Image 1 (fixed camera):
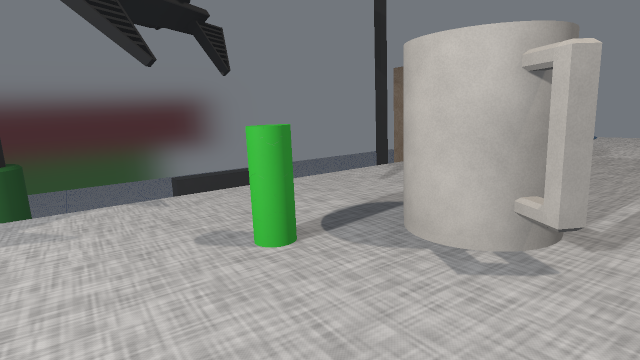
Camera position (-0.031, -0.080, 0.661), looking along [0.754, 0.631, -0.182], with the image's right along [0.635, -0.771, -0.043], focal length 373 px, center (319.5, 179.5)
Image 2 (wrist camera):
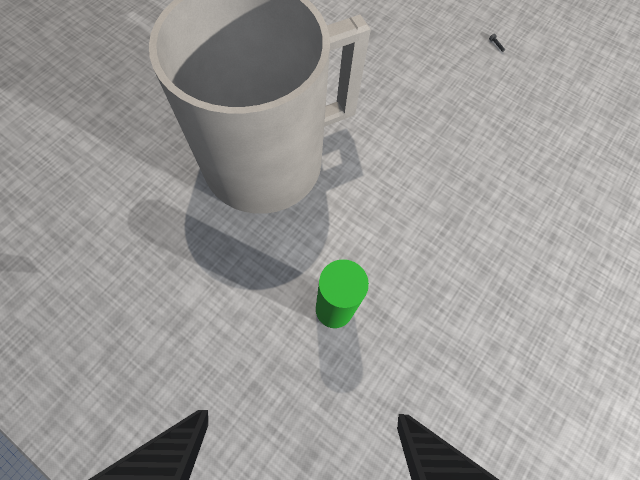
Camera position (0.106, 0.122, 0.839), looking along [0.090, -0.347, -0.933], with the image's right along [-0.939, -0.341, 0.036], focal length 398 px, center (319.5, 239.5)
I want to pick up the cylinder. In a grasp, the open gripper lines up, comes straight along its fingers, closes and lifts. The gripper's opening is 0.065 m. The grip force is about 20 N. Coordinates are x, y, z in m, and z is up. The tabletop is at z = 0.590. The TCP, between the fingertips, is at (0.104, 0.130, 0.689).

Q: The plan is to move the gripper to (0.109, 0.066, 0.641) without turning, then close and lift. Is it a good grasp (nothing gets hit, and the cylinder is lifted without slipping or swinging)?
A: Yes.

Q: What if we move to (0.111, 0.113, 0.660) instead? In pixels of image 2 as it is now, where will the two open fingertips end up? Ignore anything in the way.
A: (225, 364) and (377, 368)

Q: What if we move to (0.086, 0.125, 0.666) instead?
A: (269, 416) and (432, 420)

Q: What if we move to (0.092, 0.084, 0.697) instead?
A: (289, 299) and (468, 304)

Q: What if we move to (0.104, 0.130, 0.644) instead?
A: (231, 411) and (375, 414)
